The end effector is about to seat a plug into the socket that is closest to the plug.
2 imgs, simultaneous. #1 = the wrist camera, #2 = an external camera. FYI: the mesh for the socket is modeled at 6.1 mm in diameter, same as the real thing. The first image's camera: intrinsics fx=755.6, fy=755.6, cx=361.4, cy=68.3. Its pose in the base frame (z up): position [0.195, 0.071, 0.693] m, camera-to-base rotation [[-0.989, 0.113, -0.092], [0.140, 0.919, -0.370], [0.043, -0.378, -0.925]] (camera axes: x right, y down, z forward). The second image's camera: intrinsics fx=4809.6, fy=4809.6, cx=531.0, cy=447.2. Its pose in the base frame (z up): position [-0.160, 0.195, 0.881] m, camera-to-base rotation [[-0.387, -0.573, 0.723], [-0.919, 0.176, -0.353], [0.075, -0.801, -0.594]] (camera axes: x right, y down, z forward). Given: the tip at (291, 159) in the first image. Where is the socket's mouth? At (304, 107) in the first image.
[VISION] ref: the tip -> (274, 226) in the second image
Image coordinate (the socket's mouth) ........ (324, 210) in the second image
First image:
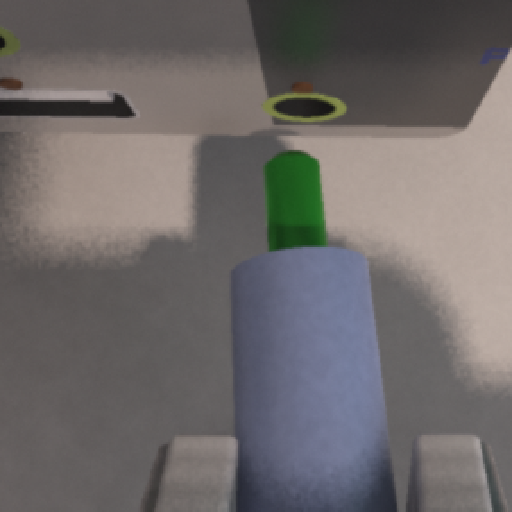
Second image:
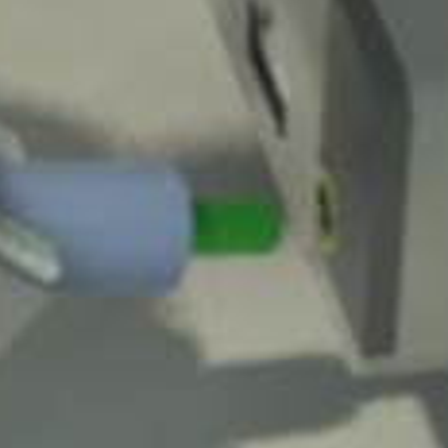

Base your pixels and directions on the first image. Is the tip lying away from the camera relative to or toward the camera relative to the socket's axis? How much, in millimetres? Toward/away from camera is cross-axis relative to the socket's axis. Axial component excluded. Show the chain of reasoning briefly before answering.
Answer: The first image: tip at (291, 159), socket at (304, 107)
The second image: tip at (274, 226), socket at (324, 210)
Let g be the gap along the axis, d the offset away from the first image's camera, and s the offset to the right in the first image
s ≈ -1.1 mm
In the first image it looks 5.0 mm out along the axis: 0.94 g + 0.33 d = 5.0
In the second image it looks 1.1 mm across the axis (down is positive): 0.8 d + 0.61 s = 1.1
Solving: g = 4.5 mm, d = 2.2 mm
So: away, 2.2 mm
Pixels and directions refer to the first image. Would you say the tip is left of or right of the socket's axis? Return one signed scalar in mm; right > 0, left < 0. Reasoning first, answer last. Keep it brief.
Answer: Tip at (291, 159), socket at (304, 107)
Gap along the axis ≈ 4.5 mm
Pushed straight in, it lands at (292, 115)
Its miss has a component of 11.4 px left
Scale that way ≈ 10.18 px/mm
Offset = 11.4 / 10.18 = 1.1 mm
So: -1.1
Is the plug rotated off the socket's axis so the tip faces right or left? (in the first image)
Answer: left
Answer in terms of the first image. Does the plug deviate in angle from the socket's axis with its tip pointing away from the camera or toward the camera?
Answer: away
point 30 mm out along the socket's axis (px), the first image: (293, 452)
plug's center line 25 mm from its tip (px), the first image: (312, 441)
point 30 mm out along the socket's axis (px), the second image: (15, 236)
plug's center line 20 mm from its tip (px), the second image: (78, 228)
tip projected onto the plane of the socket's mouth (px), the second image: (320, 223)
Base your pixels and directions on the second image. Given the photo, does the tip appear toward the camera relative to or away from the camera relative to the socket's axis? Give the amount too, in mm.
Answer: away, 2.3 mm
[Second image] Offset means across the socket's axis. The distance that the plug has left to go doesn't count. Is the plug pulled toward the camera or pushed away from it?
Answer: pushed
